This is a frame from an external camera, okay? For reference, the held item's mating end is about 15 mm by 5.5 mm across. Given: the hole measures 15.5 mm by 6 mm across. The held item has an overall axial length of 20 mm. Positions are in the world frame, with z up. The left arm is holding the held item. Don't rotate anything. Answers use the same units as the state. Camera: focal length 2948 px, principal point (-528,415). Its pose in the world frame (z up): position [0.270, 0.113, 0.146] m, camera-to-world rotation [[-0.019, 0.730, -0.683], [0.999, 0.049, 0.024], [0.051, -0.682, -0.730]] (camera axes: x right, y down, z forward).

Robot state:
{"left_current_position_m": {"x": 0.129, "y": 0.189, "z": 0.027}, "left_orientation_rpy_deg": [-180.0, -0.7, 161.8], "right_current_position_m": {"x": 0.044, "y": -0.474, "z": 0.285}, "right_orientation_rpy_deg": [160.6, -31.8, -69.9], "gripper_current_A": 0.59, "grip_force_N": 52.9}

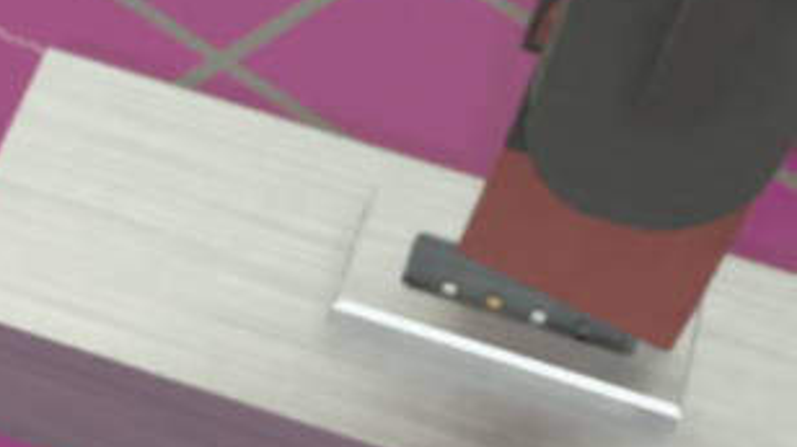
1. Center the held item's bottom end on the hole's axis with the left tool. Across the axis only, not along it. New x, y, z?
{"x": 0.128, "y": 0.187, "z": 0.027}
